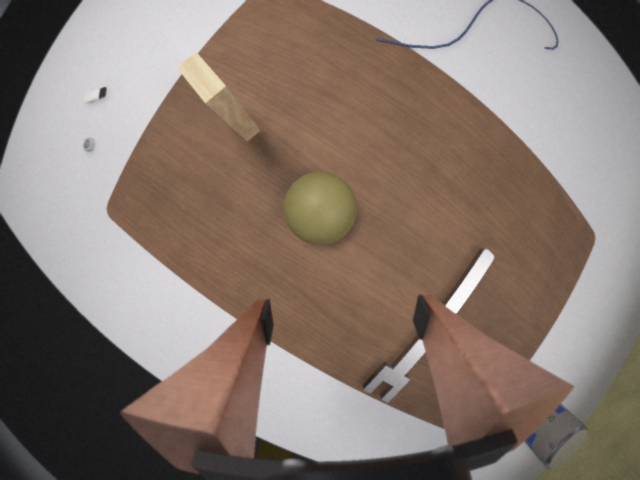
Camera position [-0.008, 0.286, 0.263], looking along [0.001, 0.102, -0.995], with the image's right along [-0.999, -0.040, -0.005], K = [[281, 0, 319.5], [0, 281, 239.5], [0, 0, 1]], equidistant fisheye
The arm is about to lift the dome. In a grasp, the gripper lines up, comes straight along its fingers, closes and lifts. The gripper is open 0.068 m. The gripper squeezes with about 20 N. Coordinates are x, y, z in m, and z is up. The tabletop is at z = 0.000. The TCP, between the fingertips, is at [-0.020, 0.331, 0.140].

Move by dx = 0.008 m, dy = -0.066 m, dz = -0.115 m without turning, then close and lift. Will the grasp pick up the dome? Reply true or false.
false

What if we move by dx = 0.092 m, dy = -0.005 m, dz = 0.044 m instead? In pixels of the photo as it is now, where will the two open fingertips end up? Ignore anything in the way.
[60, 306] and [181, 323]

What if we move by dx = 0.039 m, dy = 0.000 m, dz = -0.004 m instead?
[199, 302] and [334, 304]
